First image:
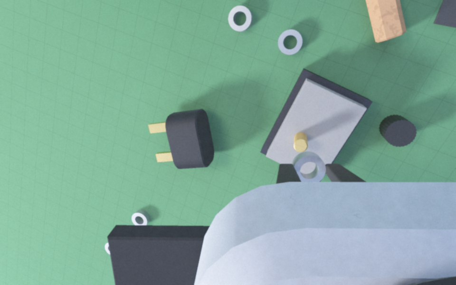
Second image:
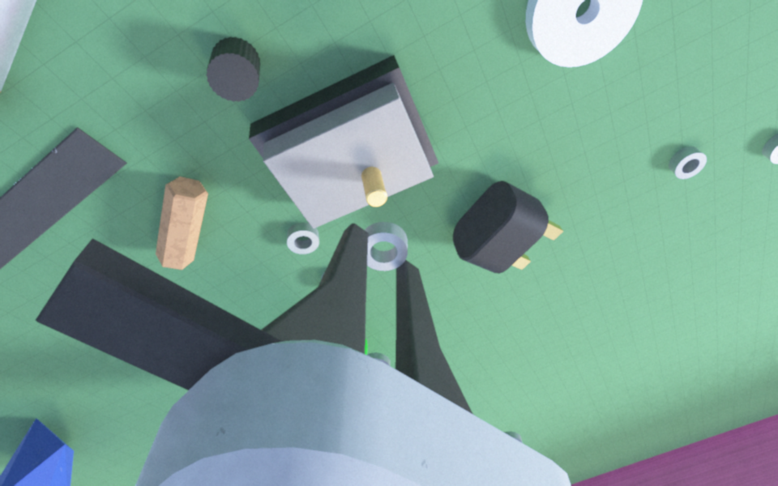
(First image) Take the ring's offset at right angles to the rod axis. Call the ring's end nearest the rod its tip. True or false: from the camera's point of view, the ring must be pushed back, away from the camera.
False

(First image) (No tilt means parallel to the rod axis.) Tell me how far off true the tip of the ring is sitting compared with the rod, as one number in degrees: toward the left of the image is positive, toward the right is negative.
11°

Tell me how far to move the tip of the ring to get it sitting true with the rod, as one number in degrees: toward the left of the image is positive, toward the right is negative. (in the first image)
-11°

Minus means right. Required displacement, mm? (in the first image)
3 mm

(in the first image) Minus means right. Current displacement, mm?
-3 mm
